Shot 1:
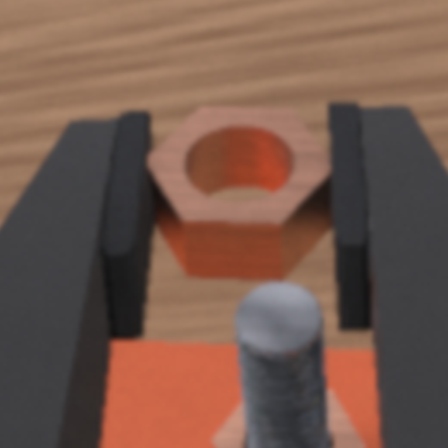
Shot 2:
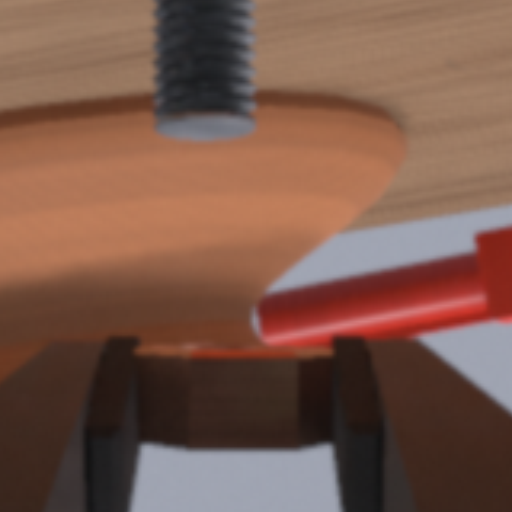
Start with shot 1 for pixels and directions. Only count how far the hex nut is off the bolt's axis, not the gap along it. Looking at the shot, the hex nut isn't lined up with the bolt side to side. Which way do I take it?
Right

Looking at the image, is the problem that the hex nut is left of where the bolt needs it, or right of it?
It's left of it.

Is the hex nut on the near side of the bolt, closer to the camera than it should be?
Yes

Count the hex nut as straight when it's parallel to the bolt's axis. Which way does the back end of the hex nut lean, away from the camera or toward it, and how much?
Away from the camera, 7 degrees.

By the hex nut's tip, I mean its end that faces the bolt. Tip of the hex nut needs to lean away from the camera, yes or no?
Yes
